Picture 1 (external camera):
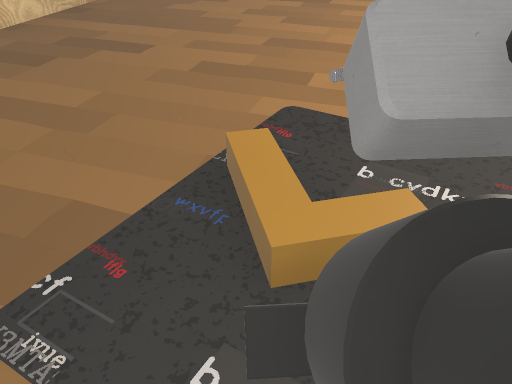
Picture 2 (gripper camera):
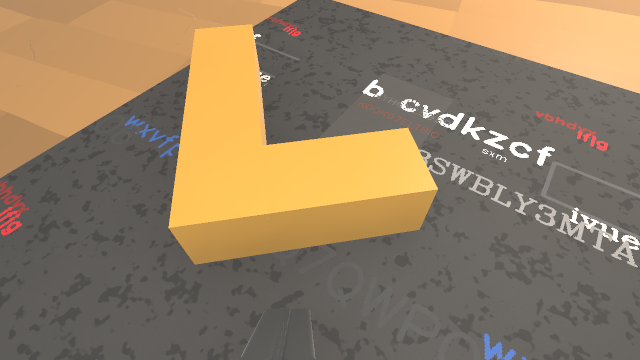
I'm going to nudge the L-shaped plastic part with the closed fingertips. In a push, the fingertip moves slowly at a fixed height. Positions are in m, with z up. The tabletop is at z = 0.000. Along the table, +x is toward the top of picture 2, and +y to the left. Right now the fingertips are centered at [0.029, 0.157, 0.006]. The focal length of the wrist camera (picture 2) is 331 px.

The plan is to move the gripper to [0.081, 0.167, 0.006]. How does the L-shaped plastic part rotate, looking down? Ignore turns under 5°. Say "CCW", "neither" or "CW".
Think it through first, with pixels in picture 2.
The push goes from [287, 334] to [269, 191].
In picture 2, it goes mostly up.
The center of mass is at [260, 140]. Projected to the push's height, it's at [262, 151].
The push's line passes through the center of mass.
Pushing up, through the center of mass, slides it with almost no turn.
Answer: neither
